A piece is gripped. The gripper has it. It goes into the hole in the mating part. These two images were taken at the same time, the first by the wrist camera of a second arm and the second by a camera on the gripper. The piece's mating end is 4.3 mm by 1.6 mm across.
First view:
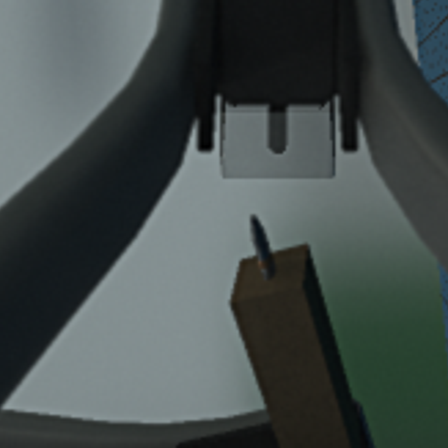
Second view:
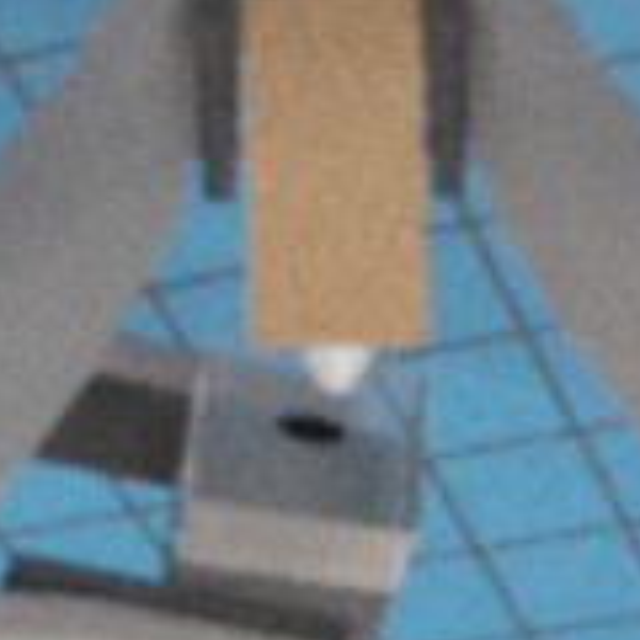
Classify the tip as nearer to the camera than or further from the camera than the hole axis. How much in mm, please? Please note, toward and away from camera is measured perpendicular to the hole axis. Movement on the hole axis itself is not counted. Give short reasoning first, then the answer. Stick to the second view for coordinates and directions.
The second view: tip at (337, 388), hole at (311, 429)
The first view: tip at (252, 217), hole at (277, 142)
Let g be the gap along the axis, d the offset away from the second view's camera, and s the offset to the right in the second view
s ≈ 0.9 mm
In the second view it looks 2.8 mm out along the axis: 0.52 g + 0.86 d = 2.8
In the first view it looks 8.6 mm out along the axis: 0.86 g - 0.09 d - 0.5 s = 8.6
Solving: g = 10.2 mm, d = -2.9 mm
Answer: 2.9 mm nearer
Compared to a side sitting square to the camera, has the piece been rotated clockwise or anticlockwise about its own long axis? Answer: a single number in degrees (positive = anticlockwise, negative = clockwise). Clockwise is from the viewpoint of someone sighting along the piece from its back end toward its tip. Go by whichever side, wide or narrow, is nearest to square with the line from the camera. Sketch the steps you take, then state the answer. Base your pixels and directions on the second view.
Across its tip, its midline runs from (322, 388) to (352, 388)
Square to the camera, that would run from (322, 388) to (352, 388)
So it's rolled about 0°
Answer: 0
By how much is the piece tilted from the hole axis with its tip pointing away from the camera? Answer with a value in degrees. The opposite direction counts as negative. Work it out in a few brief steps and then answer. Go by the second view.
If it were straight, the piece would be seen about 32° from end-on
It's seen about 48° from end-on
Its back end leans 48 - 32 = 16° further from the camera, so its tip points nearer to the camera
Answer: -16
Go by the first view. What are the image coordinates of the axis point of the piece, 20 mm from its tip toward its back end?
(300, 368)
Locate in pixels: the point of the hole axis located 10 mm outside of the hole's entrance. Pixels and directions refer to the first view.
(277, 217)
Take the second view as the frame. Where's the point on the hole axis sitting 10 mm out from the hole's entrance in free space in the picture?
(334, 348)
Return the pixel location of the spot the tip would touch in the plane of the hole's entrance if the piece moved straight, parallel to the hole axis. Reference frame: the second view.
(312, 470)
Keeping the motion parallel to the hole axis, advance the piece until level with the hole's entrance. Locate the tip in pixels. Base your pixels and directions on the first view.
(251, 141)
